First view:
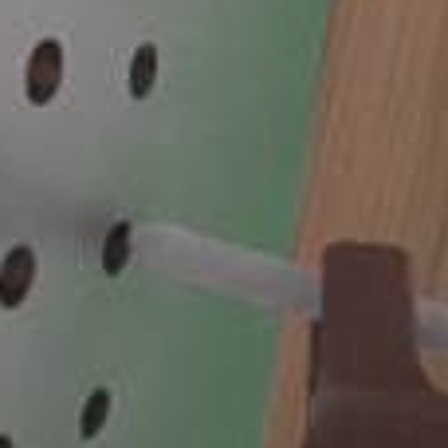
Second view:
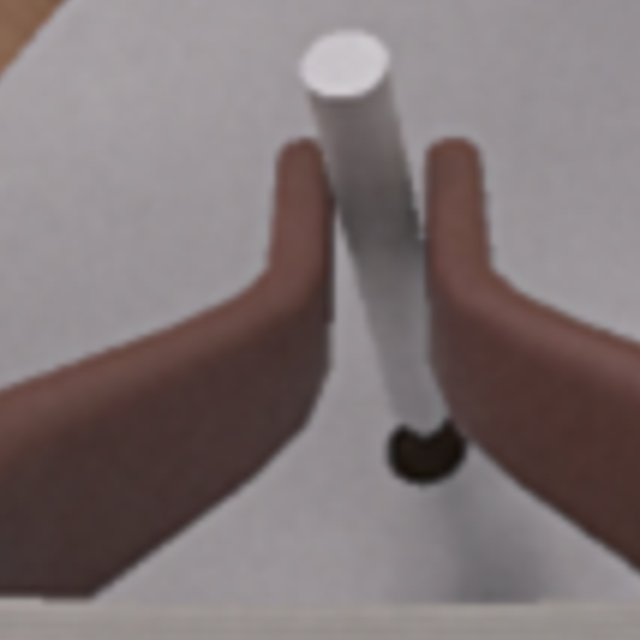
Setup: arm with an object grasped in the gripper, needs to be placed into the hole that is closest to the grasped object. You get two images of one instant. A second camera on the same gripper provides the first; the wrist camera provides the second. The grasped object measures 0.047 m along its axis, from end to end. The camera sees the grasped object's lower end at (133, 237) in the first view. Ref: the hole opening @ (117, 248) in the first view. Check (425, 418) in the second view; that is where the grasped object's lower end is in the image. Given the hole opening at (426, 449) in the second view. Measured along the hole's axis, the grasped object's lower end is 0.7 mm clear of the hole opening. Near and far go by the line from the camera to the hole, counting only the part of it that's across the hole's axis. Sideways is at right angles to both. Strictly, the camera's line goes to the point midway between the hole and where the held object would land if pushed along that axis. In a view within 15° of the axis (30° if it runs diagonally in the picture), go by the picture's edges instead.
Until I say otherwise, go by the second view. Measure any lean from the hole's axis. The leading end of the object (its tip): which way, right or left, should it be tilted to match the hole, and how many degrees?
Right, 2°
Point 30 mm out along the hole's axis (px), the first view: (352, 307)
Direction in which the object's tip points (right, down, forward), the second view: [0.13, 0.67, 0.73]
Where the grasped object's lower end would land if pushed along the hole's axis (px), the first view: (128, 235)
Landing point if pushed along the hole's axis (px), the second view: (426, 422)
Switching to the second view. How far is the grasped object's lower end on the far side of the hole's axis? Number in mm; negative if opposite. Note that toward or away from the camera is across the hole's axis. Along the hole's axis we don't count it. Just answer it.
3
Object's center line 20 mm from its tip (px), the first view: (282, 285)
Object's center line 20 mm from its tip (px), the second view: (396, 290)
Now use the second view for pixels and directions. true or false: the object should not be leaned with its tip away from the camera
true
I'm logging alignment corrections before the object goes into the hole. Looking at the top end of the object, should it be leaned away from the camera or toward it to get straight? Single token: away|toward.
away
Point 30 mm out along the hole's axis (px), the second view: (359, 241)
